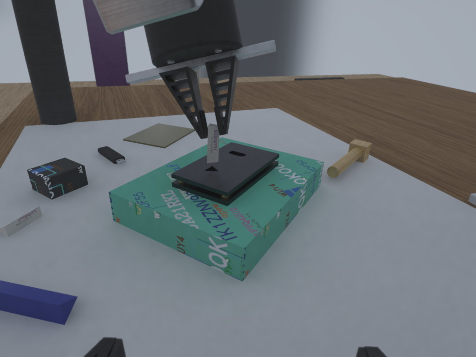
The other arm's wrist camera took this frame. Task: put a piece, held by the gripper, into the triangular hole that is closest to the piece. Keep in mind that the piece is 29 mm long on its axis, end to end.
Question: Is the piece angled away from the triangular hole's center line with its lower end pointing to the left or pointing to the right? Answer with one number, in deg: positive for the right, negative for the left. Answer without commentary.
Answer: -2
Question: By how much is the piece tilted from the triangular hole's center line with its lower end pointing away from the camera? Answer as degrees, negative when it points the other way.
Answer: -4
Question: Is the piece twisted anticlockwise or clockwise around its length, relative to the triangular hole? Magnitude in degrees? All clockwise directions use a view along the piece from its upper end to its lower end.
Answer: Can't tell exactly from this view: probably between 9 degrees anticlockwise and 48 degrees anticlockwise. I'd look again from closer, or from another side.
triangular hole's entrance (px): [211, 169]
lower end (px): [211, 161]
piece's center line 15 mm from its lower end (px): [212, 142]
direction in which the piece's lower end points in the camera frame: [-0.06, 0.92, 0.38]
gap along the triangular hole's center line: 6.6 mm
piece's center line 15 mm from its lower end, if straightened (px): [211, 143]
